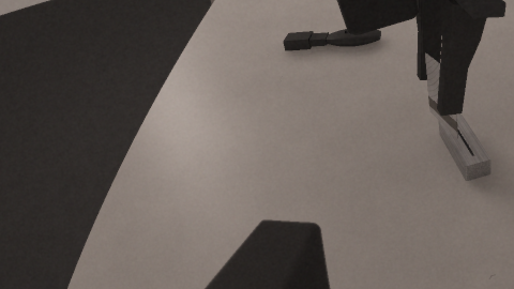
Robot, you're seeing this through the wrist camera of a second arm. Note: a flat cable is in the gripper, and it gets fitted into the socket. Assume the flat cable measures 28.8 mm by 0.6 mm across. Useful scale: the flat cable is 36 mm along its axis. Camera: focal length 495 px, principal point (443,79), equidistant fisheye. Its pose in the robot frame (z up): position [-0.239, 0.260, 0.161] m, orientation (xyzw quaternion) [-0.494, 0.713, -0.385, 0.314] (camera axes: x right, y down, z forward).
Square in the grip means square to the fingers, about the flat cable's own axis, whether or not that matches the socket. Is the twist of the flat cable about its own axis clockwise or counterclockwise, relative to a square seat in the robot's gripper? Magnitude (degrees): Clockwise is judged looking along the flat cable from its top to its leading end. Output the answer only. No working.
counterclockwise, 11°

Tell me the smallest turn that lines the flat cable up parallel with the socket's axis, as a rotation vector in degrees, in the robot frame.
[0, 0, 0]

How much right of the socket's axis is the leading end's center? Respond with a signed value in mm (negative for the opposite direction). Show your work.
Leading end at (443,124), socket at (463,138)
Gap along the axis ≈ 3.5 mm
Pushed straight in, it lands at (443,129)
Its miss has a component of 18.5 px left
Scale that way ≈ 1.97 px/mm
Offset = 18.5 / 1.97 = 9.4 mm
Answer: -9.4

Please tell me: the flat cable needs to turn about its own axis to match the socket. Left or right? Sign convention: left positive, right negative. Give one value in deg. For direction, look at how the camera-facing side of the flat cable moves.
+11

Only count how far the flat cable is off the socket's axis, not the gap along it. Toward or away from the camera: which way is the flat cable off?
Away from the camera

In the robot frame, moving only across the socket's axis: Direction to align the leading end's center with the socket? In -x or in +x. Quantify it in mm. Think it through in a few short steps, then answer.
Move right ≈ 9.4 mm, along [-0.29, -0.96, 0.00]
Move away from the camera ≈ -8.3 mm, along [0.96, -0.29, 0.00]
x: 9.4 × -0.29 + -8.3 × 0.96 = -10.7 mm
Answer: -x, 10.7 mm

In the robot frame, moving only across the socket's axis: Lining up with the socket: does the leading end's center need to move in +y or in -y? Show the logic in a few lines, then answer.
Move right ≈ 9.4 mm, along [-0.29, -0.96, 0.00]
Move away from the camera ≈ -8.3 mm, along [0.96, -0.29, 0.00]
y: 9.4 × -0.96 + -8.3 × -0.29 = -6.6 mm
Answer: -y

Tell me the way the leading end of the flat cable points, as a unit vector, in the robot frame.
[0.00, 0.00, -1.00]
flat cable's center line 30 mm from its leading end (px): (439,73)
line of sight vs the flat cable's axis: 54°
